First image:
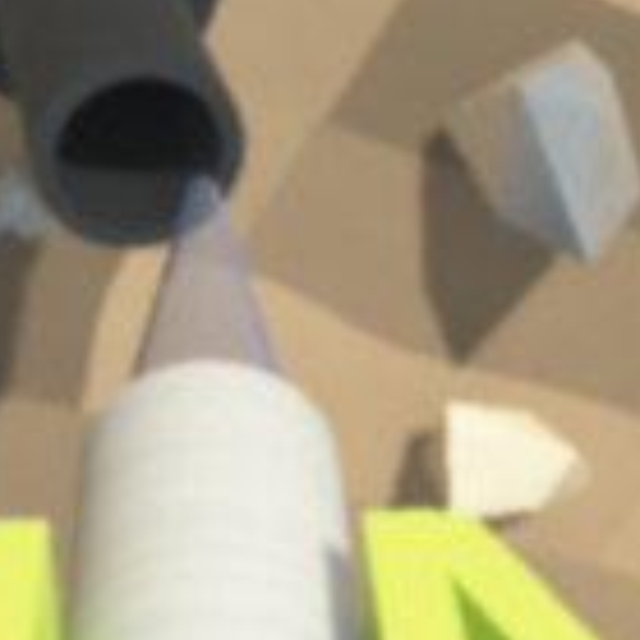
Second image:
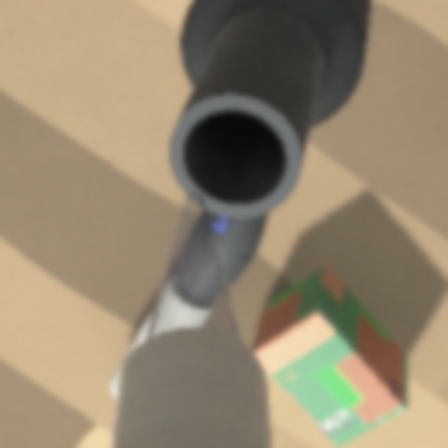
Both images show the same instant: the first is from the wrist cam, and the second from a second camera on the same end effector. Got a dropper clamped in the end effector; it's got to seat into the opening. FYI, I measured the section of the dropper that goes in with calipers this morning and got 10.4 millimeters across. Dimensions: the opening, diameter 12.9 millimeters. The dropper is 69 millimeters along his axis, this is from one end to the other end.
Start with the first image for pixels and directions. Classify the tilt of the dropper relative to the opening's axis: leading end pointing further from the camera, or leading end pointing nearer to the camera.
further
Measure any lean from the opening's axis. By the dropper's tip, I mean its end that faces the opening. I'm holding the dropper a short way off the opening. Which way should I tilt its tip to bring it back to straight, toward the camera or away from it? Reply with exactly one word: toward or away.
toward
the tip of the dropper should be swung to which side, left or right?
left
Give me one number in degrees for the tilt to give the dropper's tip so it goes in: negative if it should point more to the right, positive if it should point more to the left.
+10°
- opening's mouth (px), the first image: (139,155)
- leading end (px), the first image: (202,191)
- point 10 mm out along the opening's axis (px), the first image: (161,220)
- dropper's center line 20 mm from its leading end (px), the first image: (205,346)
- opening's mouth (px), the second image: (234,157)
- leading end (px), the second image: (194,199)
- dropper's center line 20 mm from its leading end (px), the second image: (193,307)
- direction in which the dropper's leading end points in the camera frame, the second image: [-0.01, -0.38, 0.93]
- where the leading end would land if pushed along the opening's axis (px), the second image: (208,163)
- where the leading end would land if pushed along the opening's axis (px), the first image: (178,133)
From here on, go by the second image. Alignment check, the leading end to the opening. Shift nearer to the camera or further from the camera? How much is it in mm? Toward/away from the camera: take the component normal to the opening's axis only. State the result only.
2 mm nearer
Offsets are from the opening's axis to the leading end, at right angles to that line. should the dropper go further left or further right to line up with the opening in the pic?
further right
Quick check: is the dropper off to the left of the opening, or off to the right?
It's off to the left.
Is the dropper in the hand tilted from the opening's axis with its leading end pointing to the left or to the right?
left
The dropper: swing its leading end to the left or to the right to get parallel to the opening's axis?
right
